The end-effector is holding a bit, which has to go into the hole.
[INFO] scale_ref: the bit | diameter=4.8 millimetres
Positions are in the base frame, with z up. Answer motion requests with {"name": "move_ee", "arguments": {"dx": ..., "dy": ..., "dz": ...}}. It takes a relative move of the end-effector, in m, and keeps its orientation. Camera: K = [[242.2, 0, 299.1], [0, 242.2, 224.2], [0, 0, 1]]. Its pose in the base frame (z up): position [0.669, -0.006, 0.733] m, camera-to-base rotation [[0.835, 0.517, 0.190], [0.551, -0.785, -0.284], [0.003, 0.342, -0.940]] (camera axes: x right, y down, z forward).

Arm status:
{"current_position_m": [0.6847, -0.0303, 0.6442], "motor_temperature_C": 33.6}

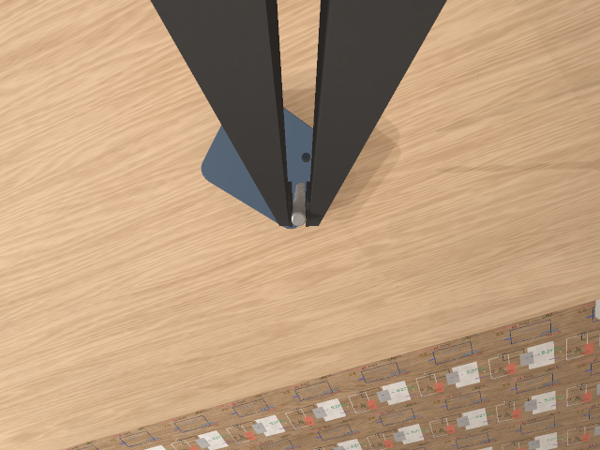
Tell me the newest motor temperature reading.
33.6 C

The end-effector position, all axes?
[0.6847, -0.0303, 0.6442]

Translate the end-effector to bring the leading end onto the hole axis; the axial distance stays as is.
{"name": "move_ee", "arguments": {"dx": -0.0040, "dy": 0.0136, "dz": 0.0000}}

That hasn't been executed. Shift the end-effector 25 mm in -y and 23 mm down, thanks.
{"name": "move_ee", "arguments": {"dx": 0.0000, "dy": -0.0250, "dz": -0.0230}}
